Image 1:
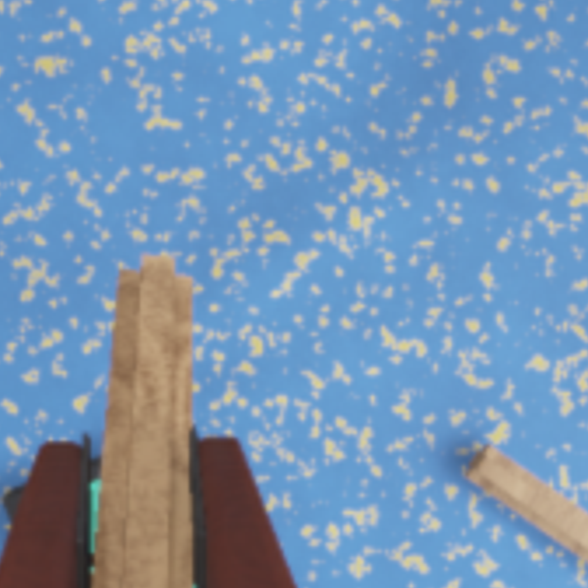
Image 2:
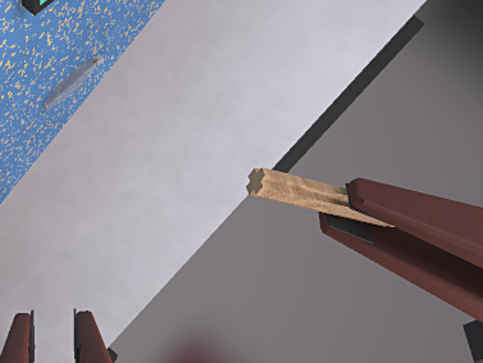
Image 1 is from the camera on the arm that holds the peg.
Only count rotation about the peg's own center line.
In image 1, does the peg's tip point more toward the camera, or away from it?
away
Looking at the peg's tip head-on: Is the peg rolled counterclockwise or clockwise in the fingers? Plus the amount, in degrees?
counterclockwise, 7°
